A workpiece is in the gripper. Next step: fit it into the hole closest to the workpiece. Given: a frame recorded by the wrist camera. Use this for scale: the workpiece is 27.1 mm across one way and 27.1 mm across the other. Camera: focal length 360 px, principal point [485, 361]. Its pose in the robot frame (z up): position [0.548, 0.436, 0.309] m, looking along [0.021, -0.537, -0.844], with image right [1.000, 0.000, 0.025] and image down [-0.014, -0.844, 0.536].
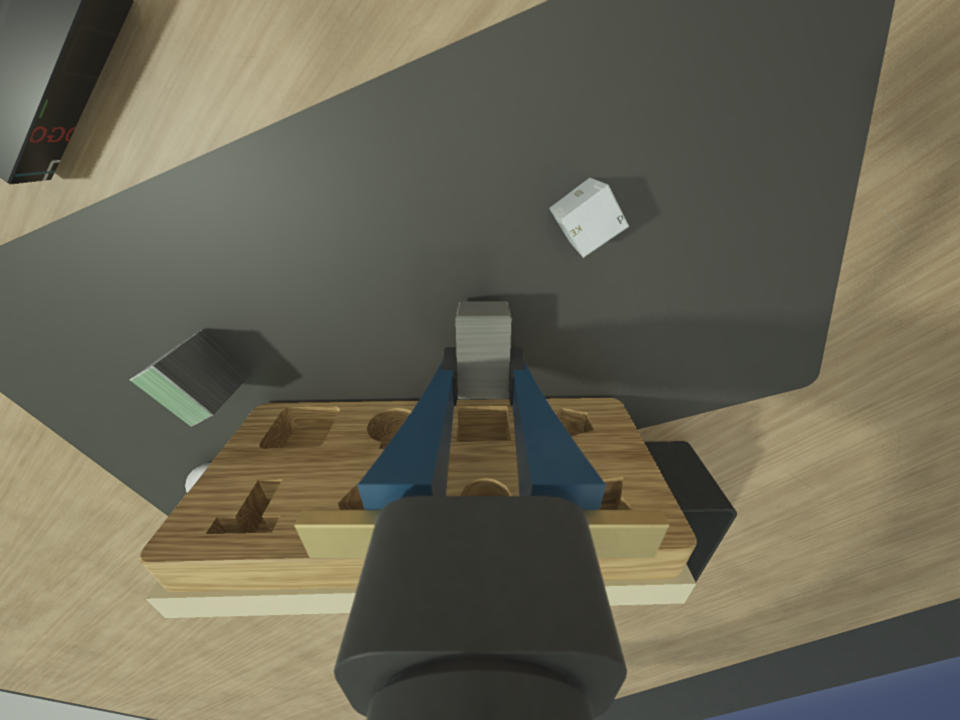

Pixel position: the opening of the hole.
[483, 422]
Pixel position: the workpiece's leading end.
[483, 387]
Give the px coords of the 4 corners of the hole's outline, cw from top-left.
[458, 406], [507, 405], [511, 441], [456, 442]
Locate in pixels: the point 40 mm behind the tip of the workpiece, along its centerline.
[483, 321]
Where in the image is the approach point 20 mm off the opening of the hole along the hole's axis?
[483, 396]
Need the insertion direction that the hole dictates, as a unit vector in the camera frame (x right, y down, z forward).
[0.00, 0.84, 0.54]
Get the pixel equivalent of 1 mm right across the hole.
1.6
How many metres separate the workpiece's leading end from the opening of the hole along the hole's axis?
0.026 m
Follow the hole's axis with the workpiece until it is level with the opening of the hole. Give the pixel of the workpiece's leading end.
[483, 421]
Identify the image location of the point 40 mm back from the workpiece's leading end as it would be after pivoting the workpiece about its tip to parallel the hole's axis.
[483, 325]
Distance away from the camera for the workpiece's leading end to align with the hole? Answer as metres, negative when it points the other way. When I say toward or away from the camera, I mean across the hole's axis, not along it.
-0.001
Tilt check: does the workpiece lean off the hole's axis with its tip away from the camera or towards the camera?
Towards
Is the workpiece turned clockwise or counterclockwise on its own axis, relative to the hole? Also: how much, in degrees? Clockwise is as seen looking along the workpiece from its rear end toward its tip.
Clockwise, 1°
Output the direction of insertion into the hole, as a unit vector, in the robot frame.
[0.00, -1.00, 0.00]
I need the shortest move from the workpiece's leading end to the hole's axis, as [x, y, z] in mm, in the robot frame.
[-0.1, 0.0, 1.3]
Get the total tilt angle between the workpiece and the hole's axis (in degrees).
7°
